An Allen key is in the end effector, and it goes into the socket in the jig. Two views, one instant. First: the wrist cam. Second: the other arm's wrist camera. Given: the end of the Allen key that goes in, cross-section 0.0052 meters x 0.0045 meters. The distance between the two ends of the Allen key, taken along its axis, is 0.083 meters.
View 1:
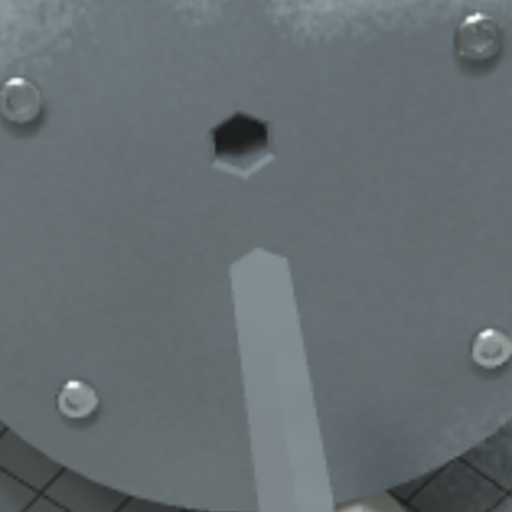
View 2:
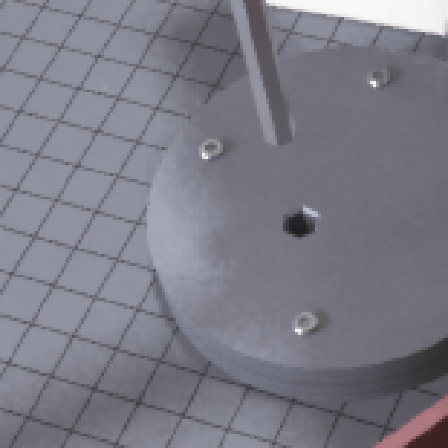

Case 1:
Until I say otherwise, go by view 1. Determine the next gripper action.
It's lined up and straight, so push it straight in.
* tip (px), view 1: (259, 274)
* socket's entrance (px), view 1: (241, 144)
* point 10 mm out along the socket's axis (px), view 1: (249, 193)
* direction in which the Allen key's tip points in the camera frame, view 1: [0.00, -0.49, 0.87]
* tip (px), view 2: (280, 135)
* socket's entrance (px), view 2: (301, 222)
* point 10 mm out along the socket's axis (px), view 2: (292, 187)
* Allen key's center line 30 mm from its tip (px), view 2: (250, 10)
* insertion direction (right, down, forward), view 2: [0.06, 0.63, 0.78]
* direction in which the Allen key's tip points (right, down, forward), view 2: [0.06, 0.63, 0.78]
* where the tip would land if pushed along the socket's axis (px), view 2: (301, 223)
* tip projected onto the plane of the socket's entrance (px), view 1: (239, 145)
